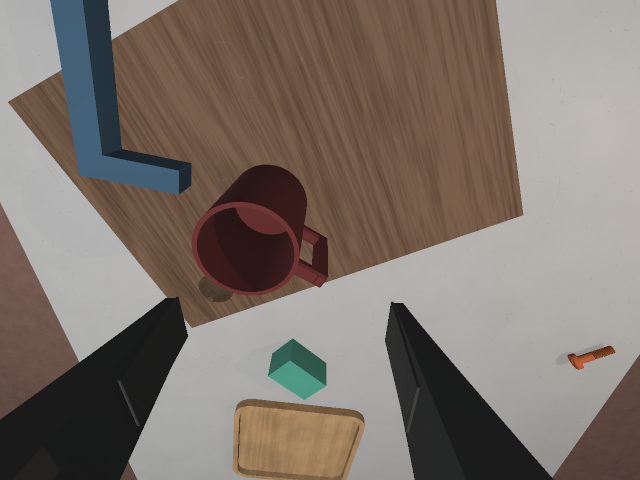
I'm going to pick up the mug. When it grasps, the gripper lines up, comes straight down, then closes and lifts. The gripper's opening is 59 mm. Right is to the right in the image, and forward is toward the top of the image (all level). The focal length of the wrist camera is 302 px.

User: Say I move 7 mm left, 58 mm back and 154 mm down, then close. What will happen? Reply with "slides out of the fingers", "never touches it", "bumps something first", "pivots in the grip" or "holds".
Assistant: holds

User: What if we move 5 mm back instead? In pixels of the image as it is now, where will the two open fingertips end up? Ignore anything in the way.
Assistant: (187, 330) and (385, 334)

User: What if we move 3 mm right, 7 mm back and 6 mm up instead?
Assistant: (191, 351) and (401, 356)
